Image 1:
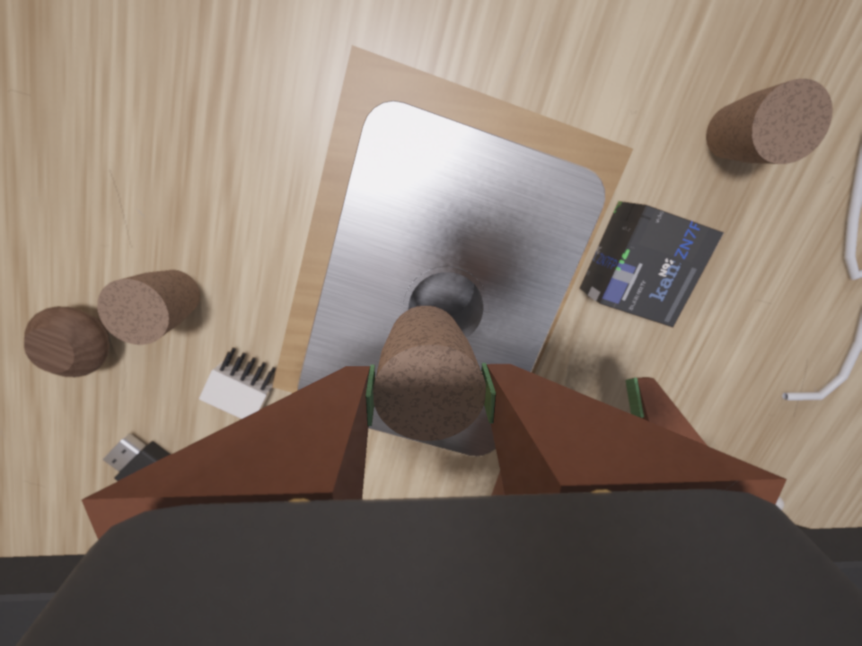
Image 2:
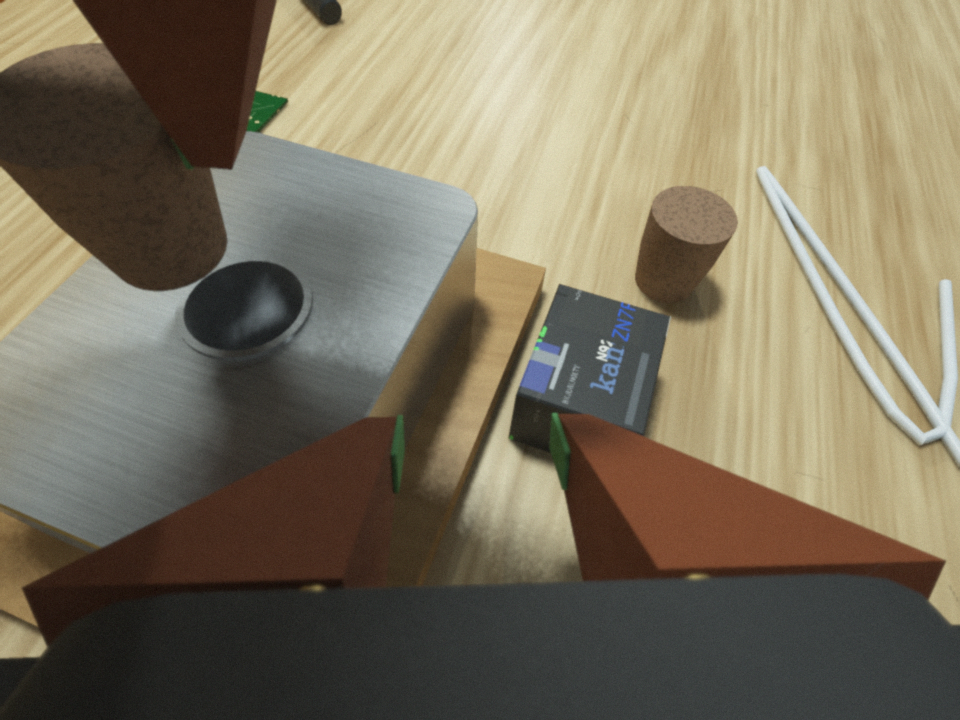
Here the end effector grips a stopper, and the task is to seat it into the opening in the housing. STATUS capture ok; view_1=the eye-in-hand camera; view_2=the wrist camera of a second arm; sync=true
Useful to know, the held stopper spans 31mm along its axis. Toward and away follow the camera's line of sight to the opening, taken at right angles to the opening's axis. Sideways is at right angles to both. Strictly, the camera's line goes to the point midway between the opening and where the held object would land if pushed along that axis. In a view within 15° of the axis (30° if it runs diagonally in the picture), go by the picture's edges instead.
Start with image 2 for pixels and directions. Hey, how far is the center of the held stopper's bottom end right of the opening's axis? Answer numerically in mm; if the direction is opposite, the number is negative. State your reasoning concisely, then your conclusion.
Leading end at [170, 246], opening at [244, 303]
Gap along the axis ≈ 19.8 mm
Pushed straight in, it lands at [208, 311]
Its miss has a component of 36.2 px left
Scale that way ≈ 4.8 px/mm
Offset = 36.2 / 4.8 = 7.5 mm
Answer: -7.5

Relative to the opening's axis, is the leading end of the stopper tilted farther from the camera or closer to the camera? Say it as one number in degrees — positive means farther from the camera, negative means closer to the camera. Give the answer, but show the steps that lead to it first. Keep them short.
If it were straight, the stopper would be seen about 51° from end-on
It's seen about 45° from end-on
Its back end leans 51 - 45 = 6° closer to the camera, so its leading end points farther from the camera
Answer: 6

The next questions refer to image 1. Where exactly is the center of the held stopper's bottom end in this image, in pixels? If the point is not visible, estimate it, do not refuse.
[424, 337]

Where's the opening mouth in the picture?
[445, 309]

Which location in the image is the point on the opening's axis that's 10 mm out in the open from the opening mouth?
[447, 318]

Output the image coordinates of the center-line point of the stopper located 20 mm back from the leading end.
[427, 371]

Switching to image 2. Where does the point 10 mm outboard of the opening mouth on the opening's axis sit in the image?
[229, 272]

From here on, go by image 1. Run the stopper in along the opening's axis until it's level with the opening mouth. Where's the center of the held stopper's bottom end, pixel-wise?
[425, 317]
